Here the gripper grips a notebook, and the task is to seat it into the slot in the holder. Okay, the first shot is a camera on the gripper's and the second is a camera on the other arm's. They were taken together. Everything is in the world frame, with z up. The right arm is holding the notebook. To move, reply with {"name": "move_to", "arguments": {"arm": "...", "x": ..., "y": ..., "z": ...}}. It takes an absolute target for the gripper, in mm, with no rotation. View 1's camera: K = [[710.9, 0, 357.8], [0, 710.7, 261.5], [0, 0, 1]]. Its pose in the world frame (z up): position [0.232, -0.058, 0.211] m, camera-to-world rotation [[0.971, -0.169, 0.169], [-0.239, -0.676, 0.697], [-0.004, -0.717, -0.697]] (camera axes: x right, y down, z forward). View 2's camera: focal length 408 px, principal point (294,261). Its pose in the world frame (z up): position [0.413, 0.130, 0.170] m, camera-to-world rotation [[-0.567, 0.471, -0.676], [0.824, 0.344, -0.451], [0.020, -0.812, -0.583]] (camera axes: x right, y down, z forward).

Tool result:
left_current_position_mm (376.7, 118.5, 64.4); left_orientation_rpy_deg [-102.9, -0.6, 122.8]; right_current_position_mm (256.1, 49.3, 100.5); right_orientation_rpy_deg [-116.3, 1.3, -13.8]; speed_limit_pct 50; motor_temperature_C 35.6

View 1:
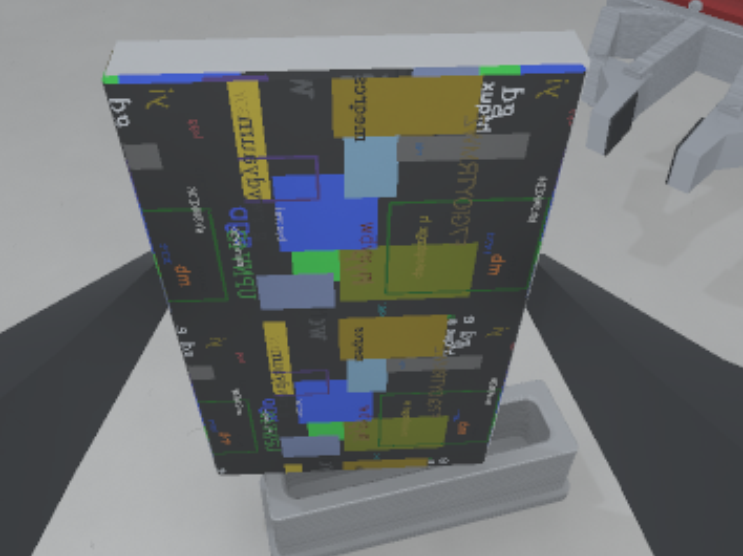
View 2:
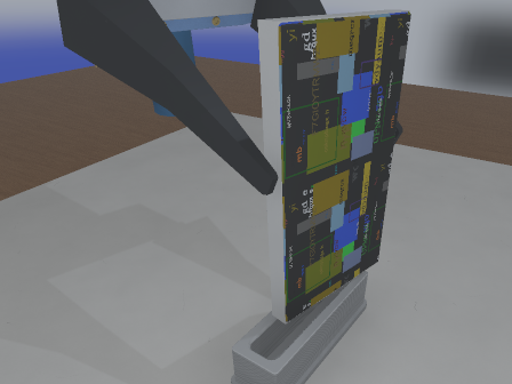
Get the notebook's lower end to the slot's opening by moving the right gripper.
{"name": "move_to", "arguments": {"arm": "right", "x": 276.1, "y": 48.0, "z": 100.0}}
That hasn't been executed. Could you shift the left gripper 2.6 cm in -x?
{"name": "move_to", "arguments": {"arm": "left", "x": 350.7, "y": 118.5, "z": 64.4}}
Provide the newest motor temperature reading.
35.6 C
